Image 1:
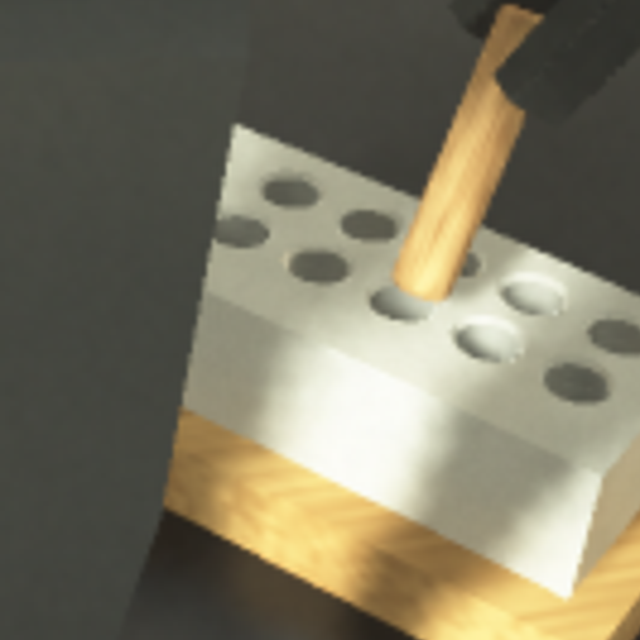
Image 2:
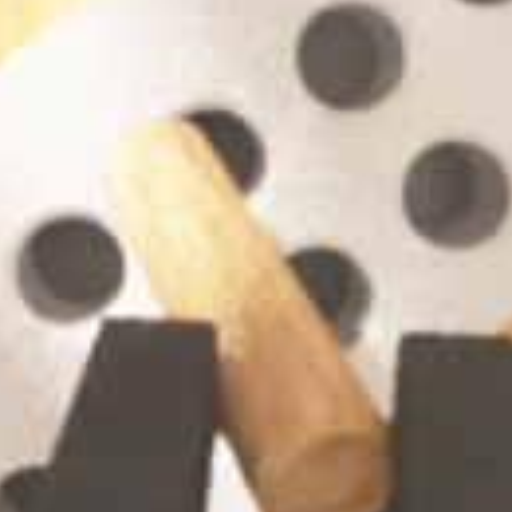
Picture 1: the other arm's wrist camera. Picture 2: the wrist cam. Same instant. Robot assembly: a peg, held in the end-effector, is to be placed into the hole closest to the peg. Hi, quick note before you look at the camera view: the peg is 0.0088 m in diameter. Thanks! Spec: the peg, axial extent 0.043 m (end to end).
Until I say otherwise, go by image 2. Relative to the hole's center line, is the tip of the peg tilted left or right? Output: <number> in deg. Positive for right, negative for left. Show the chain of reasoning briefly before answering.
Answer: Tip at x=154, y=164
30 mm back along its center line: x=265, y=363
If it were straight, that would be at x=151, y=187
The difference has a component of 115.7 px right
At about 16.37 px/mm, that's 115.7 / 16.37 = 7.1 mm
Its back end leans asin(7.1 / 30) = 14° that way, so its tip points left
Answer: -14
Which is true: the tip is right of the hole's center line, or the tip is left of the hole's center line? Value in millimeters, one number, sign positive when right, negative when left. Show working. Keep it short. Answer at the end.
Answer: Tip at x=154, y=164, hole at x=212, y=164
Gap along the axis ≈ 4.6 mm
Pushed straight in, it lands at x=154, y=162
Its miss has a component of 57.6 px left
Scale that way ≈ 12.41 px/mm
Offset = 57.6 / 12.41 = 4.6 mm
Answer: -4.6
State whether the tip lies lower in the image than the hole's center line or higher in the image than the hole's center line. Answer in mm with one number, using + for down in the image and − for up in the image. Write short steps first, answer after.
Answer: Tip at x=154, y=164, hole at x=212, y=164
Gap along the axis ≈ 4.6 mm
Pushed straight in, it lands at x=154, y=162
Its miss has a component of 2.3 px up in the image
Scale that way ≈ 12.4 px/mm
Offset = 2.3 / 12.4 = 0.2 mm
Answer: -0.2
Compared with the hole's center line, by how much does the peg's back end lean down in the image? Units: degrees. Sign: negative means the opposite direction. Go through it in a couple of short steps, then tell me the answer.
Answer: Tip at x=154, y=164
30 mm back along its center line: x=265, y=363
If it were straight, that would be at x=151, y=187
The difference has a component of 182.4 px down in the image
At about 16.38 px/mm, that's 182.4 / 16.38 = 11.1 mm
Its back end leans asin(11.1 / 30) = 22° that way, so its tip points up in the image
Answer: 22
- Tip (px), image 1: x=417, y=292
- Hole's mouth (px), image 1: x=402, y=299
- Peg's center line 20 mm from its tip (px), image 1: x=470, y=164
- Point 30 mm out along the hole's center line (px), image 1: x=430, y=123
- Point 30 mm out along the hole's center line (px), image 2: x=226, y=186
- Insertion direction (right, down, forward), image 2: [-0.07, 0.01, 1.00]
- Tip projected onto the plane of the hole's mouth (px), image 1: x=413, y=317
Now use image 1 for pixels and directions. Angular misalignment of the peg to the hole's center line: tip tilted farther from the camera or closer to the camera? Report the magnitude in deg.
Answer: 23° closer
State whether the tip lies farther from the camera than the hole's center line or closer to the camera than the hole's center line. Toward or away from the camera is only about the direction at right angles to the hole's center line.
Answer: Closer
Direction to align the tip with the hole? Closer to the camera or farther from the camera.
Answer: Farther
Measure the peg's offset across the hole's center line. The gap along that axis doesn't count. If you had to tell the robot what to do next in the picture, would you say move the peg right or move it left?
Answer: I'd say move it left.
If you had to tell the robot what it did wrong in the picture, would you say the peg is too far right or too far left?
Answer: I'd say it's too far right.
